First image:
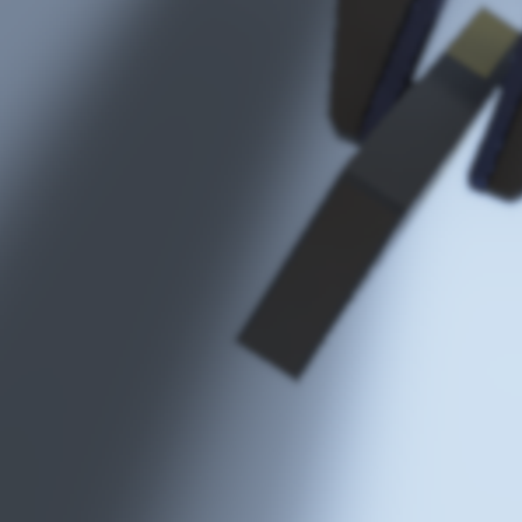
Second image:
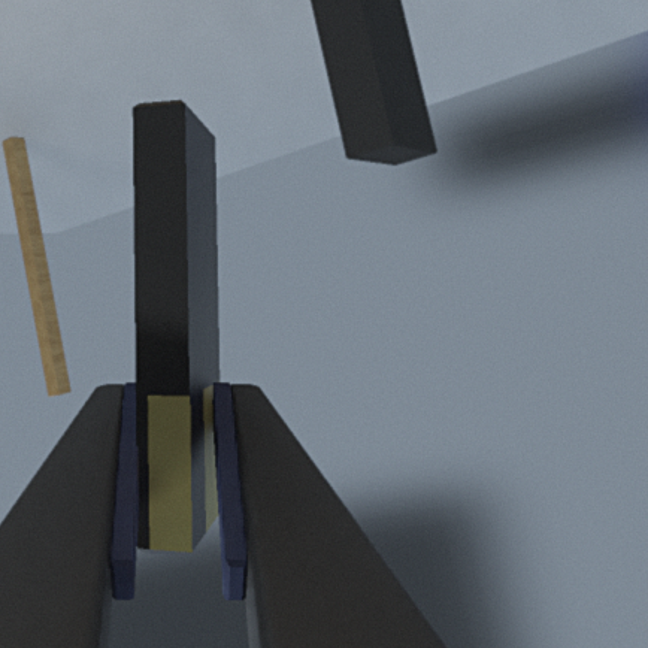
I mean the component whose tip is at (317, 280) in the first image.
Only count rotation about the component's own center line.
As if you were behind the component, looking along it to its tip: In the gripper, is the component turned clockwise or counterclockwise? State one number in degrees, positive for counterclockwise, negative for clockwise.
14

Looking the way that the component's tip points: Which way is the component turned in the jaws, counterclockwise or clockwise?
Counterclockwise

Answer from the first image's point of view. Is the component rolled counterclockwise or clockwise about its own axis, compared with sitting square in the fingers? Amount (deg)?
Clockwise, 14°

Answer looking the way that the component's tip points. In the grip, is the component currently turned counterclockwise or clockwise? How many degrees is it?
Counterclockwise, 14°
